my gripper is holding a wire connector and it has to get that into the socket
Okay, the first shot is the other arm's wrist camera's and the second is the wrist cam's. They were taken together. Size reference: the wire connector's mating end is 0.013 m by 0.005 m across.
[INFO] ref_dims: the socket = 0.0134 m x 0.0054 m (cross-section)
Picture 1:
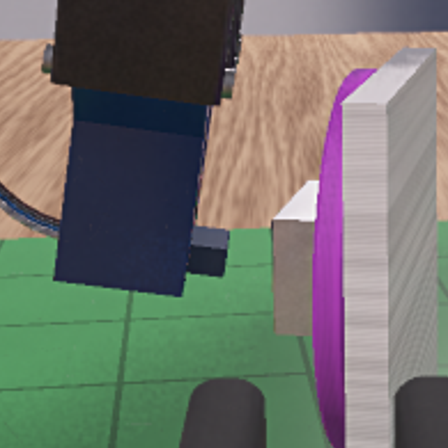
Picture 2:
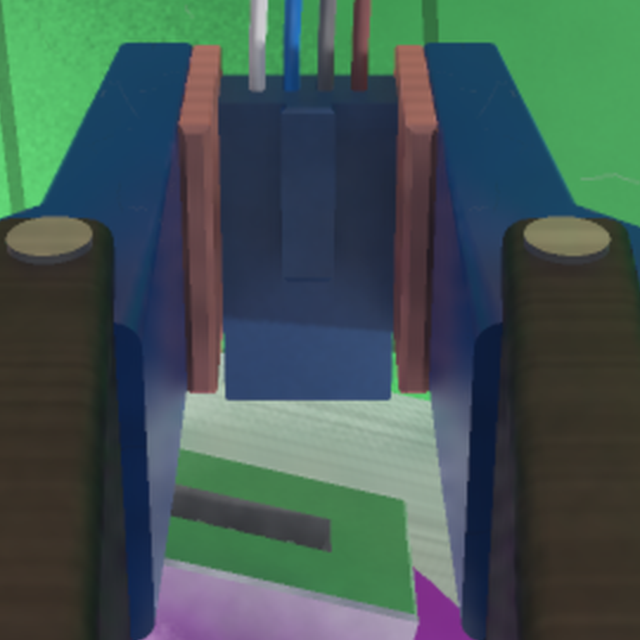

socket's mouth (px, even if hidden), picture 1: (290, 253)
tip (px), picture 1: (227, 253)
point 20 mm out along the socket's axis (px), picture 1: (178, 248)
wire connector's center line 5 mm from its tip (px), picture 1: (198, 249)
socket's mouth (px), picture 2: (250, 517)
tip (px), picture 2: (308, 385)
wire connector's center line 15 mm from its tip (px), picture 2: (308, 216)
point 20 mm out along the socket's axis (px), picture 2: (309, 290)
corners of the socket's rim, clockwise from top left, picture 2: (172, 483), (331, 519), (331, 552), (166, 514)
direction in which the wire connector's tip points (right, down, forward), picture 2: [0.00, 0.92, 0.40]
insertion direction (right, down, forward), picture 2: [-0.24, 0.94, 0.24]
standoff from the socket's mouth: 11.8 mm
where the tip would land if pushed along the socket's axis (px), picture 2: (273, 515)
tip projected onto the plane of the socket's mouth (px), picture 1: (293, 256)
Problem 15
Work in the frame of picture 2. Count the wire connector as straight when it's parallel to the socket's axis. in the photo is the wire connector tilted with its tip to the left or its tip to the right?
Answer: right
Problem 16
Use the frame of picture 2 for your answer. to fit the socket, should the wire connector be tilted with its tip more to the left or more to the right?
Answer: left
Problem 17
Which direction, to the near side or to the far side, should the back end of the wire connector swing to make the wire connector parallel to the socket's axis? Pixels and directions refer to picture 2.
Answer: far side
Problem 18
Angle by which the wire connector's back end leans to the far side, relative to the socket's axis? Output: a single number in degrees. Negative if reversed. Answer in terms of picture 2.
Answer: -11
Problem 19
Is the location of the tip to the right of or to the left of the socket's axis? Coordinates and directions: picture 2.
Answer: right
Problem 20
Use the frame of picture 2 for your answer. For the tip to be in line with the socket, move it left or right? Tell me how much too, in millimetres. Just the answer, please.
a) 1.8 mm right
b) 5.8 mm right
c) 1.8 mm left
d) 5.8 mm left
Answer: c
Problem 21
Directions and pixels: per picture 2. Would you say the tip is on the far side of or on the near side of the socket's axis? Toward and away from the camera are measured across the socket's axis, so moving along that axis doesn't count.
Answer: far side
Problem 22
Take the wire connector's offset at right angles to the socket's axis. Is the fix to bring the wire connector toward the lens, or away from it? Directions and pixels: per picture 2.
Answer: Toward the lens, 1.3 mm.
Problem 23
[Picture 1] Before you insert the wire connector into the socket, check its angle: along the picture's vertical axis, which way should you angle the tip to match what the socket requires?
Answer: Up
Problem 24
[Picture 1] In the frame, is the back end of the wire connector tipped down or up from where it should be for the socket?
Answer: up
